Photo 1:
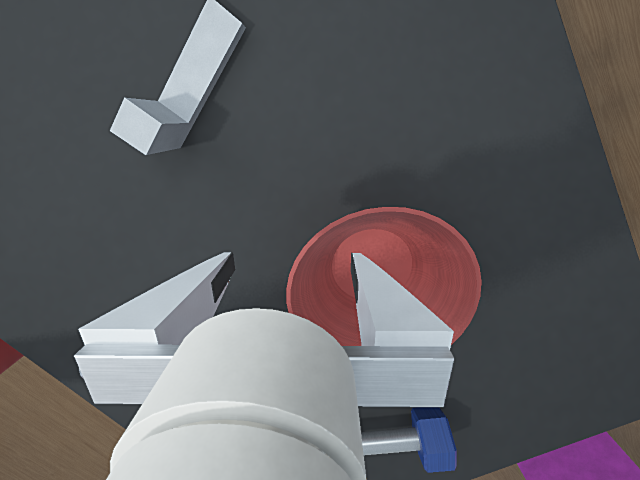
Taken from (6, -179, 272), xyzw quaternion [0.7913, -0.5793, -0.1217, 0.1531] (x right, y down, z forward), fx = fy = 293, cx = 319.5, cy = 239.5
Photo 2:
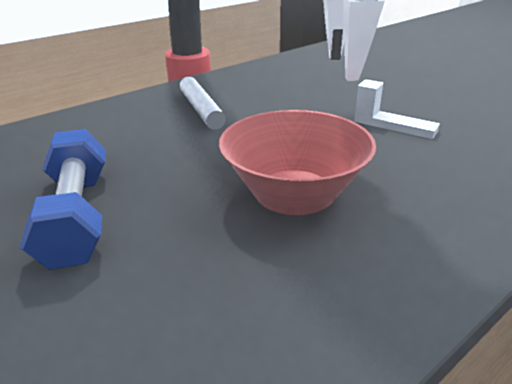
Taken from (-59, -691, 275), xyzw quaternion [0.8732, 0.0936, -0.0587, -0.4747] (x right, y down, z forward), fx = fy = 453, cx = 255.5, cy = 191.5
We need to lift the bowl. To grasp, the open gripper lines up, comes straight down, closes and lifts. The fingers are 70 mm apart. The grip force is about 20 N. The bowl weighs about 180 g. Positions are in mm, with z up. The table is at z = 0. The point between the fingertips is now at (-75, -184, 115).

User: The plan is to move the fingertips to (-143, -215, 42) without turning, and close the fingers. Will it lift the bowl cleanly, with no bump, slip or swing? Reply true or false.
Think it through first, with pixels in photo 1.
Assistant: Open fingertips: (275, 297) and (351, 297)
Their height above the table: 42 mm
Way in: clear.
The fingers overlap it by 22 mm from their tips.
Width at the pads: 18 mm
Once gripped, the pads press on it about 20° from head-on.
Weight: about 180 g
Center of mass: (375, 278), 73 mm horizontally from the middle of where it's gripped
That's more twist than the pads can resist.
Answer: false

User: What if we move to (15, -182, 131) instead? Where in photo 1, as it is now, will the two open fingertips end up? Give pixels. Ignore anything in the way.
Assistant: (258, 99) and (419, 98)

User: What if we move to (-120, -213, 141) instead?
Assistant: (255, 358) and (375, 359)

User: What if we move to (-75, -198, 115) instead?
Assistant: (257, 267) and (373, 267)

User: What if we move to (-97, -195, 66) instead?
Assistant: (259, 260) and (348, 260)
